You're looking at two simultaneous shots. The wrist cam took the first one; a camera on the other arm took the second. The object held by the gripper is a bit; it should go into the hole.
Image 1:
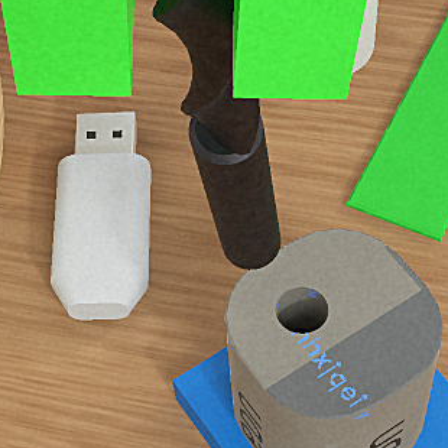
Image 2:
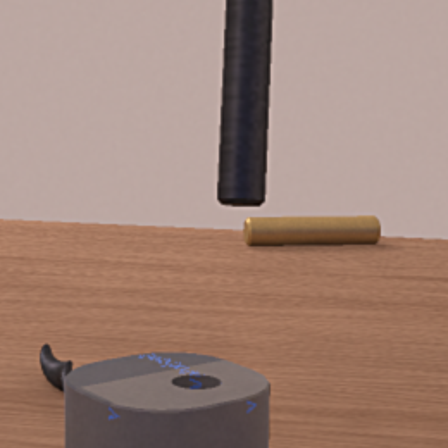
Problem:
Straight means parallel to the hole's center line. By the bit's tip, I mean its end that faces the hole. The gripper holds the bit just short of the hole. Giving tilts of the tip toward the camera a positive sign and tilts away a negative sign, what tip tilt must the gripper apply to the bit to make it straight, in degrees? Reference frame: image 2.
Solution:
-13.8°
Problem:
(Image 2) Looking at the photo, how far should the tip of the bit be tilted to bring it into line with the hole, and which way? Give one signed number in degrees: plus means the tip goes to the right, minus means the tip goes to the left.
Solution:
1.6°
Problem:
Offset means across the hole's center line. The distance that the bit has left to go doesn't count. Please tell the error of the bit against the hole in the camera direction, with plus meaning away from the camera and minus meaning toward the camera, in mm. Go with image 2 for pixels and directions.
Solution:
+5 mm
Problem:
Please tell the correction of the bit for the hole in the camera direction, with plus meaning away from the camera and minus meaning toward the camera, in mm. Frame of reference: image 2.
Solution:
-5 mm
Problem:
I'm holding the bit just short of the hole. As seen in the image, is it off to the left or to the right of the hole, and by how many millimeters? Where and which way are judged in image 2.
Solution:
To the right, 7 mm
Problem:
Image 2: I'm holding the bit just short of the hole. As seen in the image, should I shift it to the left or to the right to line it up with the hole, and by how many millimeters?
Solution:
To the left, 7 mm
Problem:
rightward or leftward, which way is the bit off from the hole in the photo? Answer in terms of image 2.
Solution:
rightward
